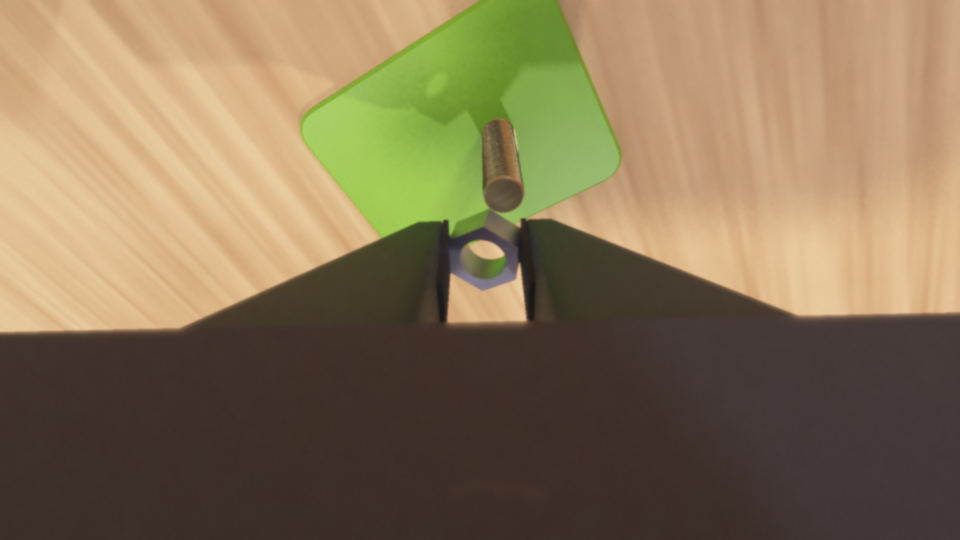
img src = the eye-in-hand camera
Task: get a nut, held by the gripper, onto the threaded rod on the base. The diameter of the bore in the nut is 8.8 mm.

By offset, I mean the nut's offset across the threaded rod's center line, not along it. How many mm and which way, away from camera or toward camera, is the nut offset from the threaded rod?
9.0 mm away from the camera.

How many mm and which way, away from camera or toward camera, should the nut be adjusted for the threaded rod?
9.0 mm toward the camera.

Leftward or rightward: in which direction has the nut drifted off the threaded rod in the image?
Leftward

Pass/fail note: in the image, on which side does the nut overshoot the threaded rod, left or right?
Left

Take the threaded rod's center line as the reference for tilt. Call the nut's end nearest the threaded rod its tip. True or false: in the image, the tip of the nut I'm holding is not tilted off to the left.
True

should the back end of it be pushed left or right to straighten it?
right

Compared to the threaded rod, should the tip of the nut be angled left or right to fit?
Left.
